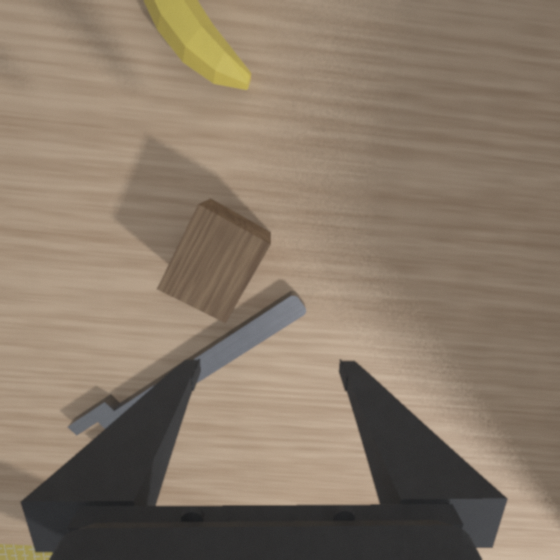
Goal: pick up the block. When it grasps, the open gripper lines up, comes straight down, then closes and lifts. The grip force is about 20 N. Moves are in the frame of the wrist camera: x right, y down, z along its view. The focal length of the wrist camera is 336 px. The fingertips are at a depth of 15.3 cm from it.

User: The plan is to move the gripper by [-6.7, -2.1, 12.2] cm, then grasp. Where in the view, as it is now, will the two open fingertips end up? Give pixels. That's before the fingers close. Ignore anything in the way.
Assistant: [154, 301] and [231, 302]

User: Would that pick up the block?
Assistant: No
